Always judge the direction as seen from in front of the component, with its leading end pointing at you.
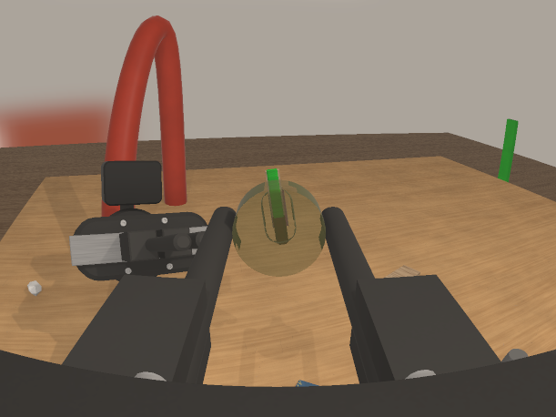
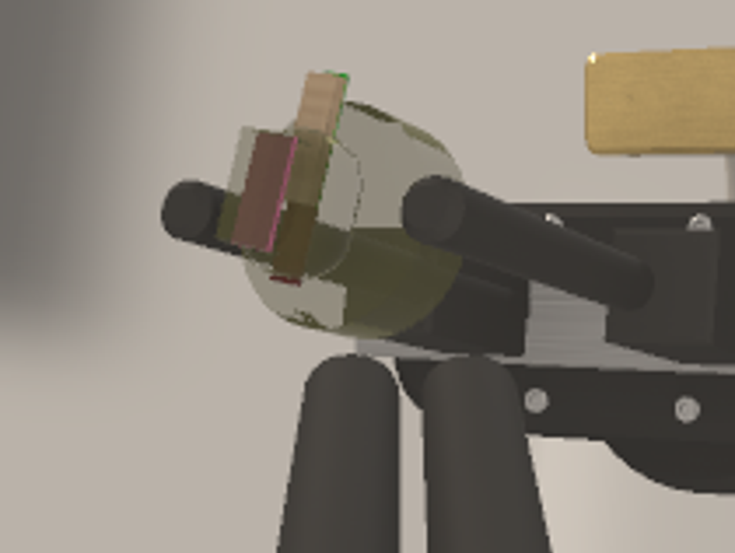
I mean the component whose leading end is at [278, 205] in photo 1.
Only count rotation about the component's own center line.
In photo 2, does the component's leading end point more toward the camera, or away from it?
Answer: Toward

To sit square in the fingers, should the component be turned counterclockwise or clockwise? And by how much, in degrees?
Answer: 8 degrees counterclockwise

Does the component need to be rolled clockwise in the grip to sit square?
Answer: No
